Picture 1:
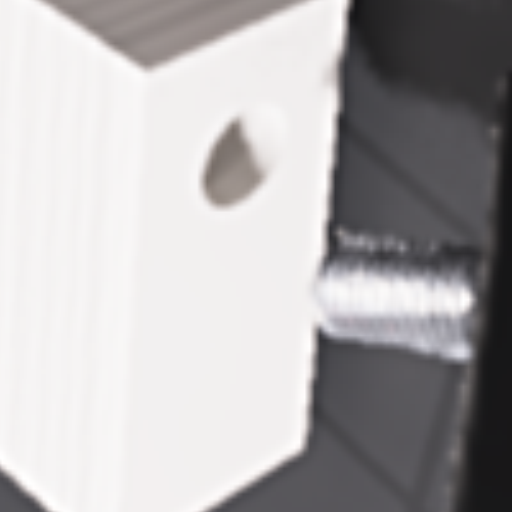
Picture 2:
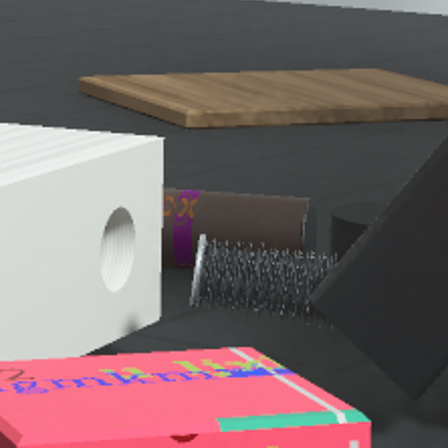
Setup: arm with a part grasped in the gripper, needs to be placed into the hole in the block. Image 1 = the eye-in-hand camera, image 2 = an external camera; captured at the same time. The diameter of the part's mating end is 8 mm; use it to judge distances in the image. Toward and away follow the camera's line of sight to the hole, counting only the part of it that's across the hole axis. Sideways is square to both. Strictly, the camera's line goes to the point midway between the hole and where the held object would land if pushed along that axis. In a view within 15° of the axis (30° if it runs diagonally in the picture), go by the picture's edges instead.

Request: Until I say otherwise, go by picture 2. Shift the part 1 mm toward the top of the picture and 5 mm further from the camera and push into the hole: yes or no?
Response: No. Tilt the part's tail end 2.5 degrees toward the top of the picture and 21.7 degrees nearer to the camera, pivoting on its tip. Then make that move, and push it straight in.
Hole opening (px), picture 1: (243, 157)
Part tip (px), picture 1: (341, 282)
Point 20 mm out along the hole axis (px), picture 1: (426, 282)
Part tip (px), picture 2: (195, 270)
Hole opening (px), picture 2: (117, 249)
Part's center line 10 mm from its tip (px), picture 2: (289, 284)
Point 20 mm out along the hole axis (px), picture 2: (289, 267)
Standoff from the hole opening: 11 mm
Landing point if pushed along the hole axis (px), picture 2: (97, 259)
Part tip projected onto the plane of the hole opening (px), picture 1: (241, 211)
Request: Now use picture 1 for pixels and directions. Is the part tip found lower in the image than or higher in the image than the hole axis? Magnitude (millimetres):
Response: Lower, 4 mm
